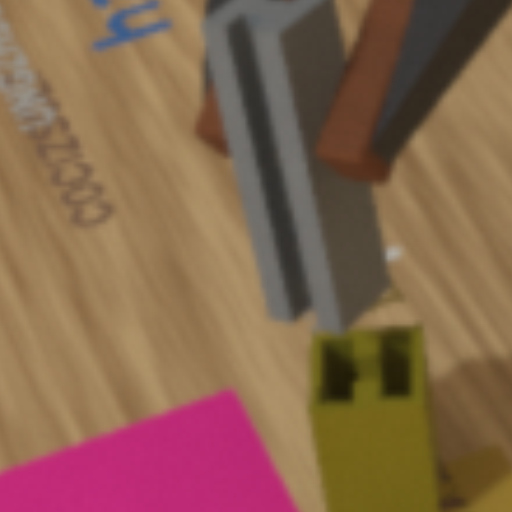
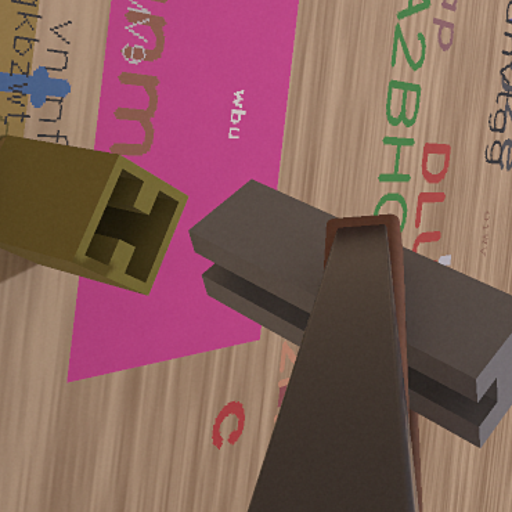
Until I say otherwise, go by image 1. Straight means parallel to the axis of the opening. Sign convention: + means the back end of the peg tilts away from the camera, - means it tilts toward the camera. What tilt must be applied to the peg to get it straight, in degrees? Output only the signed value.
-11
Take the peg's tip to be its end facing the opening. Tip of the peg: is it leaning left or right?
Right.
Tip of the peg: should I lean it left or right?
Left.
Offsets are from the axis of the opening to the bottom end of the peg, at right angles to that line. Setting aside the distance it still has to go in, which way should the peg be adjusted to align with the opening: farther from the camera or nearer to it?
Farther
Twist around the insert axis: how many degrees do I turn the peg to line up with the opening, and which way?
31°, counterclockwise
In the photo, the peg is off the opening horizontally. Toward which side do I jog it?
The right side
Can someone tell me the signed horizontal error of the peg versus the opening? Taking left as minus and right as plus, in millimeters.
-3.0 mm
